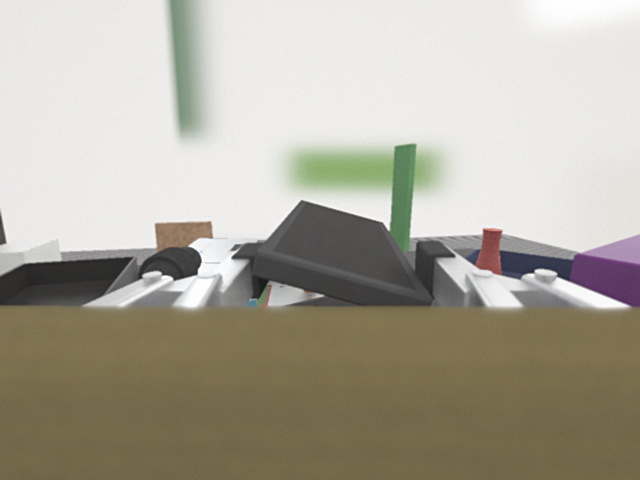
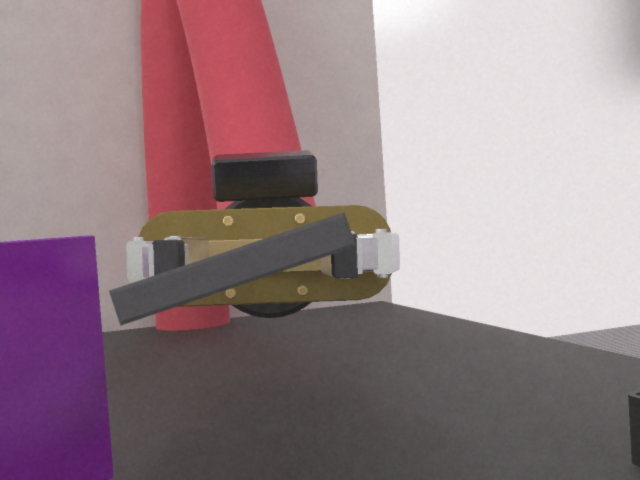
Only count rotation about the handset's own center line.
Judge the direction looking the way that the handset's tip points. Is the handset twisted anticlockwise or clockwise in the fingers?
clockwise

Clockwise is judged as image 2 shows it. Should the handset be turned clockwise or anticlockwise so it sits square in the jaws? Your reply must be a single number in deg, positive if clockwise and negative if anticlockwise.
17

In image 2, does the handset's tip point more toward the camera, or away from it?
toward

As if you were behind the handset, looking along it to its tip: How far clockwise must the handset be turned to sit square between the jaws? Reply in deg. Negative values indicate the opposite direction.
-17

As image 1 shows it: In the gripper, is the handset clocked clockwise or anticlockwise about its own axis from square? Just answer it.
clockwise
